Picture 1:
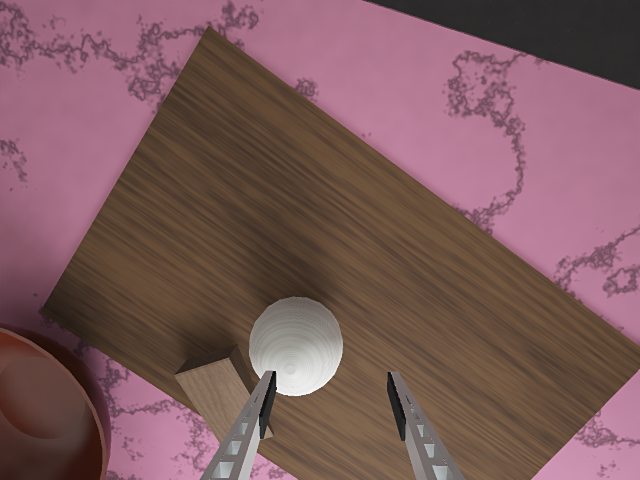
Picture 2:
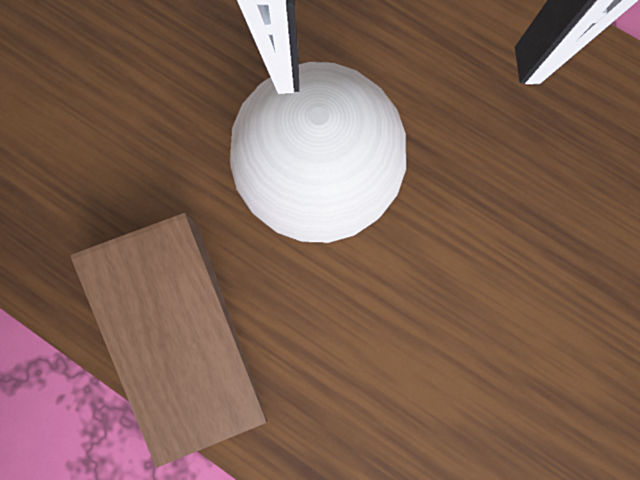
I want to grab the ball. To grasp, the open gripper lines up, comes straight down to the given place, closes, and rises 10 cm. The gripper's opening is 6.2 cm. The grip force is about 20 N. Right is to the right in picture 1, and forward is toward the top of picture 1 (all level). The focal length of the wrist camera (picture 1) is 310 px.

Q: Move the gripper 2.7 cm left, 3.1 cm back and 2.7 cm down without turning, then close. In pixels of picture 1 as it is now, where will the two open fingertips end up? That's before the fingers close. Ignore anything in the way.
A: [244, 397] and [337, 398]

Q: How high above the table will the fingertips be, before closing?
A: 5.8 cm

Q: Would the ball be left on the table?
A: Yes.

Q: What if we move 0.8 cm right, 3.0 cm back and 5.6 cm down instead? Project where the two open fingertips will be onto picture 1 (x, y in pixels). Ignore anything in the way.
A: [300, 372] and [382, 373]

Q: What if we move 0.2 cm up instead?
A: [275, 382] and [387, 383]
